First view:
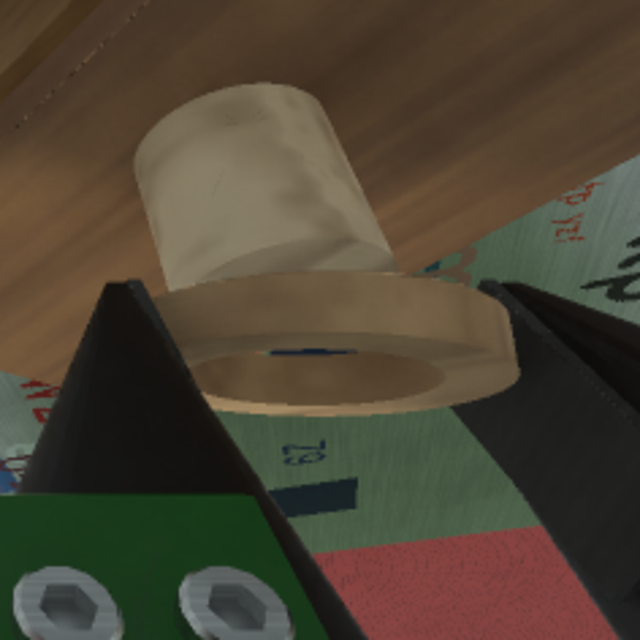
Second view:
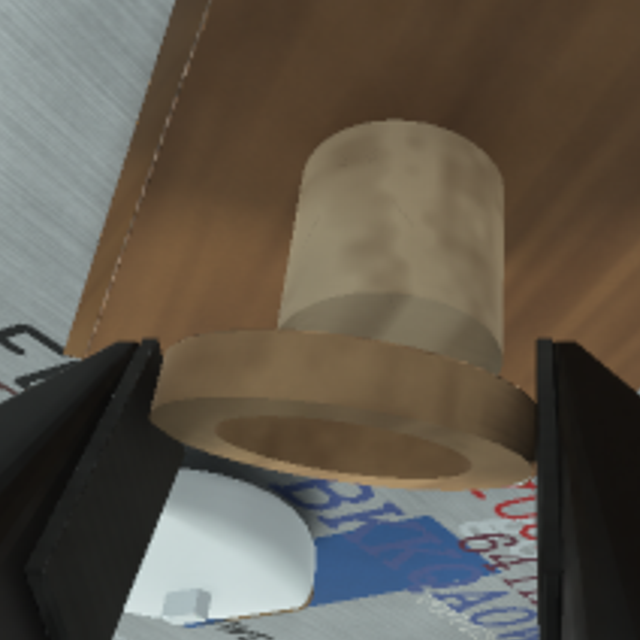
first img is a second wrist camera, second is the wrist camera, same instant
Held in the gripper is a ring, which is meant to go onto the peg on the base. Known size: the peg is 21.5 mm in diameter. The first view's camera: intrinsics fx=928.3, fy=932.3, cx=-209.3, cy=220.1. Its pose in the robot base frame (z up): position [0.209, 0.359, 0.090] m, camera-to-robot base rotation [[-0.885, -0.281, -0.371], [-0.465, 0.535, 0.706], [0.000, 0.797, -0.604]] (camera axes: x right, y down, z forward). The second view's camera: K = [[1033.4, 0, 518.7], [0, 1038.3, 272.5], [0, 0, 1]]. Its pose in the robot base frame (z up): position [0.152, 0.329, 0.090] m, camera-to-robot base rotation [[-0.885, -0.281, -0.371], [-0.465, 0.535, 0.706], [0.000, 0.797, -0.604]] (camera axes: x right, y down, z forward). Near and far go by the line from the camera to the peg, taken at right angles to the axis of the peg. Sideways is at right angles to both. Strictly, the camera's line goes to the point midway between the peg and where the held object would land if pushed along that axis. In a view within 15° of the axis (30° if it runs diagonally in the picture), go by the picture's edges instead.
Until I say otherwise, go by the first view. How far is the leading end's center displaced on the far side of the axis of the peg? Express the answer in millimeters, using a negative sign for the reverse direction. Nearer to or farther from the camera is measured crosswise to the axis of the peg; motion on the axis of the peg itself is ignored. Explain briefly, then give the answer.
The first view: leading end at (300,326), peg at (283,297)
The second view: leading end at (355,390), peg at (389,358)
Let g be the gap along the axis, d the offset away from the first view's camera, and s the offset to the right in the first view
s ≈ 0.5 mm
In the first view it looks 3.0 mm out along the axis: 0.88 g + 0.47 d = 3.0
In the second view it looks -2.7 mm across the axis (right is positive): 0.65 d + 0.76 s = -2.7
Solving: g = 5.9 mm, d = -4.7 mm
=> -4.7
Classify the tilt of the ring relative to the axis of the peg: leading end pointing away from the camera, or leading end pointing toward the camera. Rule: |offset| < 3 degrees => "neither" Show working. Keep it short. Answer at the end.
If it were straight, the ring would be seen about 63° from end-on
It's seen about 73° from end-on
Its back end leans 73 - 63 = 10° away from the camera, so its leading end points toward the camera
=> Toward
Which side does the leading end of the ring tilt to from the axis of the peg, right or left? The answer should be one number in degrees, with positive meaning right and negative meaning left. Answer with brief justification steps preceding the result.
Leading end at (300,326)
10 mm back along its center line: (310,429)
If it were straight, that would be at (337,421)
The difference has a component of 27.9 px left
At about 12.05 px/mm, that's 27.9 / 12.05 = 2.3 mm
Its back end leans asin(2.3 / 10) = 13° that way, so its leading end points right
=> 13
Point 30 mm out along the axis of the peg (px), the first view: (395,595)
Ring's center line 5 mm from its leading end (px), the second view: (345,446)
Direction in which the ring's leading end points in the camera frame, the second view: [0.11, -0.92, 0.37]
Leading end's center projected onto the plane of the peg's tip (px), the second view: (361,333)
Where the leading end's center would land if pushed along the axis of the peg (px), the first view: (281,274)
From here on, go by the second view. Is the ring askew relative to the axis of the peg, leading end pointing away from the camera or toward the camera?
Toward
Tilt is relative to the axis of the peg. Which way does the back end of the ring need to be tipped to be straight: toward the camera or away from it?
The back end needs to be tipped toward the camera.
